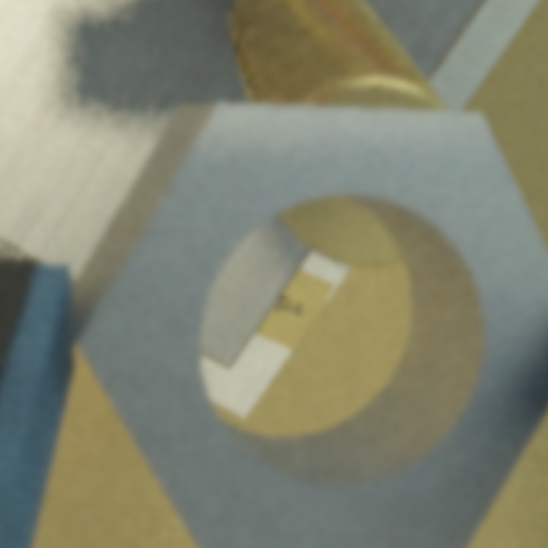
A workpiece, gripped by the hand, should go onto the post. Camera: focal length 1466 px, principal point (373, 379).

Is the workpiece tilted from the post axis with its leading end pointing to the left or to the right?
Left
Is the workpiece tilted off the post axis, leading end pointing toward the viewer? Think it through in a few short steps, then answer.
Leading end at (290, 311)
10 mm back along its center line: (321, 328)
If it were straight, that would be at (302, 360)
The difference has a component of 21.8 px toward the viewer
At about 12.36 px/mm, that's 21.8 / 12.36 = 1.8 mm
Its tail end leans asin(1.8 / 10) = 10° that way, so its leading end points away from the viewer
So: No
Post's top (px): (371, 176)
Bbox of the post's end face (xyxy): [279, 84, 462, 263]
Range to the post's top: 14.5 cm
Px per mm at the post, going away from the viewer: 9.8
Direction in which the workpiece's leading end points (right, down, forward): [-0.28, -0.17, 0.94]
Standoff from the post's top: 27.6 mm
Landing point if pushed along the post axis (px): (264, 207)
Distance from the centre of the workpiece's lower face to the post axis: 10.9 mm
